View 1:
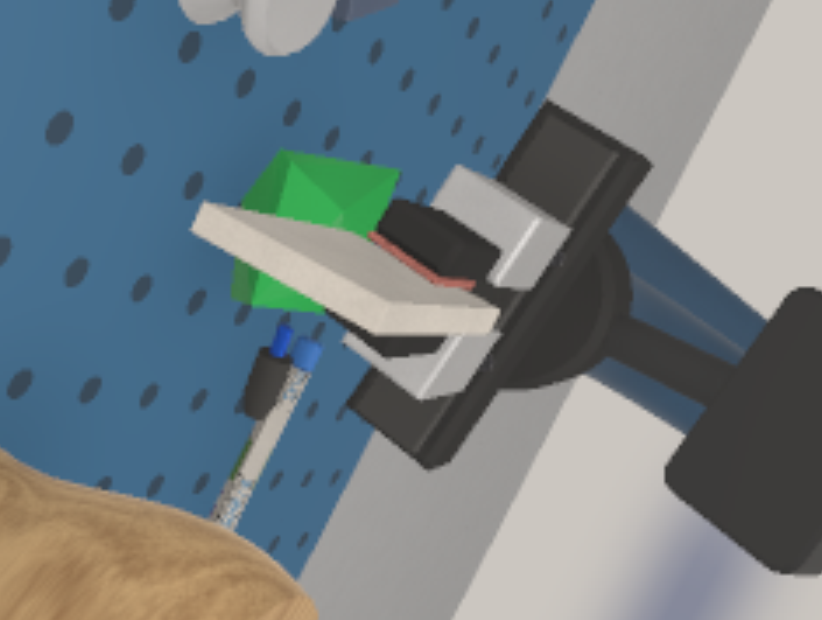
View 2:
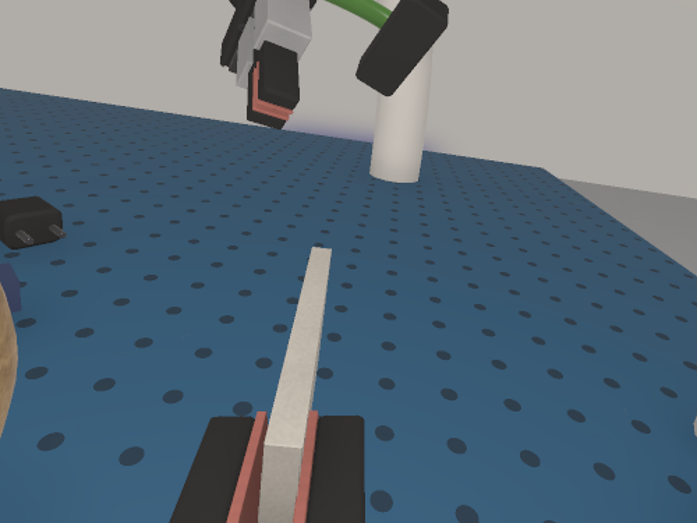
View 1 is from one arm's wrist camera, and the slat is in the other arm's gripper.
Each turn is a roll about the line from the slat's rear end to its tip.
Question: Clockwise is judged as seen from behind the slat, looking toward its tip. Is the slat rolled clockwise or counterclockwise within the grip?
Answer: Clockwise
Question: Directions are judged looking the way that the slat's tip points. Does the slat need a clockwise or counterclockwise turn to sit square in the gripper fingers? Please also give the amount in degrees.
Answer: Counterclockwise, 8 degrees
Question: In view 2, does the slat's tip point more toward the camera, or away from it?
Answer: Away
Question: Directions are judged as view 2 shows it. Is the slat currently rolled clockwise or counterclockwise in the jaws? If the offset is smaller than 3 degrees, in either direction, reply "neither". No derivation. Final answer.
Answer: Clockwise
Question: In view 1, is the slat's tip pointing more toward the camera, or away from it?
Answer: Toward
